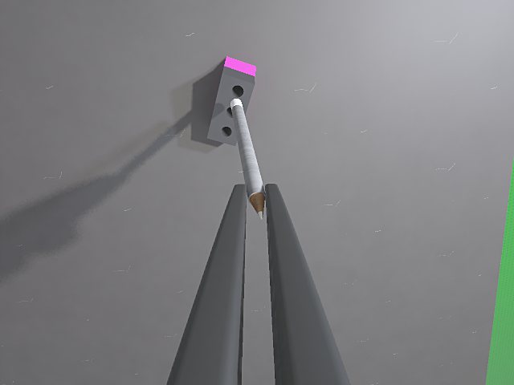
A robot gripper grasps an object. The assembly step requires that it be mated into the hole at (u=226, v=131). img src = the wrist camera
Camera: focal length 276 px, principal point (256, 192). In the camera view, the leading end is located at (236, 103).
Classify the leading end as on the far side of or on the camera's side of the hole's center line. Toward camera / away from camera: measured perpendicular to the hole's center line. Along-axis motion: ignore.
Camera's side
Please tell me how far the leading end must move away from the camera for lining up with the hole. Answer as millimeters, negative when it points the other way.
37
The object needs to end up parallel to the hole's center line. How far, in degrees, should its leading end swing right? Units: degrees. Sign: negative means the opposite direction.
8
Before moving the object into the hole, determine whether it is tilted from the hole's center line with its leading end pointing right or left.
Left
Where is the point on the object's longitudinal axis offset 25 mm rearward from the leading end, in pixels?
(238, 115)
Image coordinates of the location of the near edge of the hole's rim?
(227, 126)
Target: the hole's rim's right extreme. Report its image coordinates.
(231, 132)
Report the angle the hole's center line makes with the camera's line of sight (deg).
26
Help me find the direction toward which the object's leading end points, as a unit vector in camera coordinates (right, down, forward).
[-0.15, -0.65, 0.75]
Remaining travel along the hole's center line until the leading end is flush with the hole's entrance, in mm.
17 mm
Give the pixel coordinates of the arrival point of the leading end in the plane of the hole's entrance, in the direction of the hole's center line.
(236, 97)
